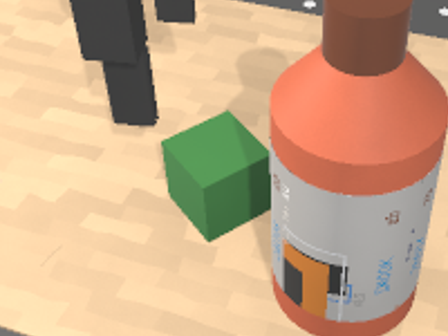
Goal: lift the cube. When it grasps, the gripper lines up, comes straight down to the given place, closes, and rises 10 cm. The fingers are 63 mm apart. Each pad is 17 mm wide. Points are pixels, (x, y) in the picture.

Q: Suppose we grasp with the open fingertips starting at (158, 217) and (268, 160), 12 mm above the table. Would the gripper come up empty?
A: No.
